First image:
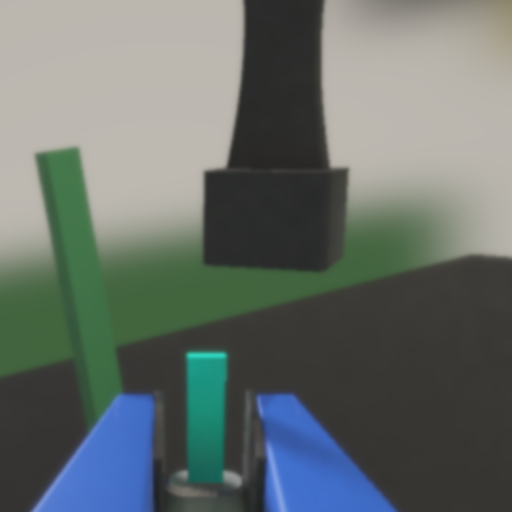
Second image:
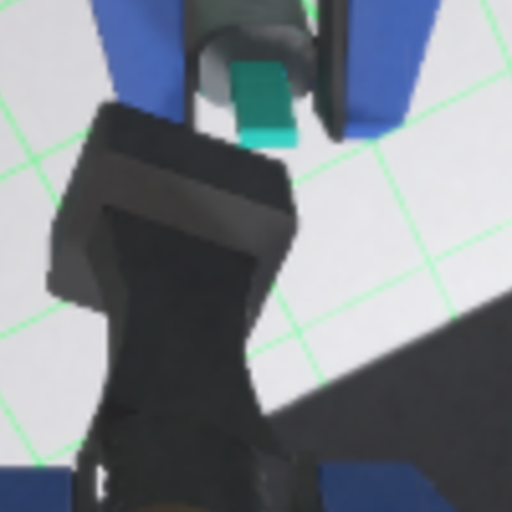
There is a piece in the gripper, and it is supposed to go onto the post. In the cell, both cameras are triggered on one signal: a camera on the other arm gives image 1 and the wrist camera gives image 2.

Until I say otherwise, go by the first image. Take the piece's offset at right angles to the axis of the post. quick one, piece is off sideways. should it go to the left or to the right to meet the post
to the left
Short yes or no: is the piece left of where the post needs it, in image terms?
No
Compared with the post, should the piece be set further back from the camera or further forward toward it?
Further forward
